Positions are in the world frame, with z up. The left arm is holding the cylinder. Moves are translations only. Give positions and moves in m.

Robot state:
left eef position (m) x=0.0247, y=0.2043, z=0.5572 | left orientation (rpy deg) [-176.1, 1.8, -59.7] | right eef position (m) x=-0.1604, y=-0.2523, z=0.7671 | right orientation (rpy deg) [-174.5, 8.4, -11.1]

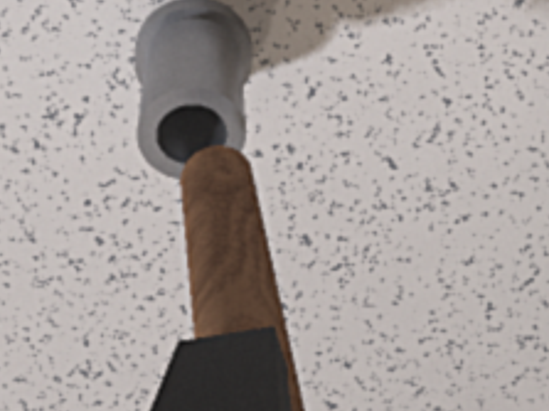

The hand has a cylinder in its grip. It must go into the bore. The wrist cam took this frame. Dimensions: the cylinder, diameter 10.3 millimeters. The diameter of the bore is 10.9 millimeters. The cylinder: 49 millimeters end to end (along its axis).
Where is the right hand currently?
x=-0.1604, y=-0.2523, z=0.7671
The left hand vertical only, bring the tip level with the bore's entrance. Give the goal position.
x=0.0247, y=0.2043, z=0.5477
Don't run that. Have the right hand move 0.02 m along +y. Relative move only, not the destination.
x=0.0000, y=0.0200, z=0.0000
